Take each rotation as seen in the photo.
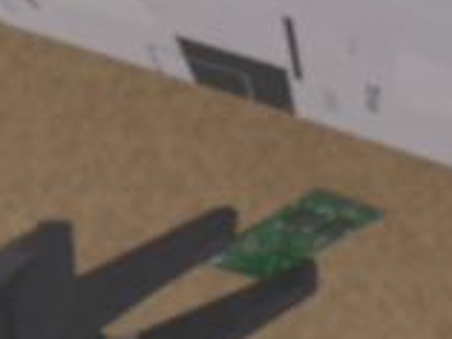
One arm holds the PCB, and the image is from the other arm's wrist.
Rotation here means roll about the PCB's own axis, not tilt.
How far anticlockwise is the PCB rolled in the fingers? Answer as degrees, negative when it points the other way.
16
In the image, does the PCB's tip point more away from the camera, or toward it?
Toward
